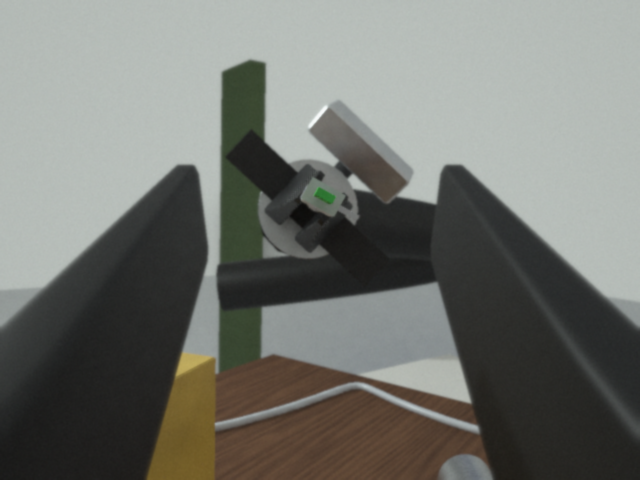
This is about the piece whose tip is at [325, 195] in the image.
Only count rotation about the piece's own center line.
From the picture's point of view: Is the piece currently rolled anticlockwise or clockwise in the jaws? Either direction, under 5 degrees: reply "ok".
Anticlockwise
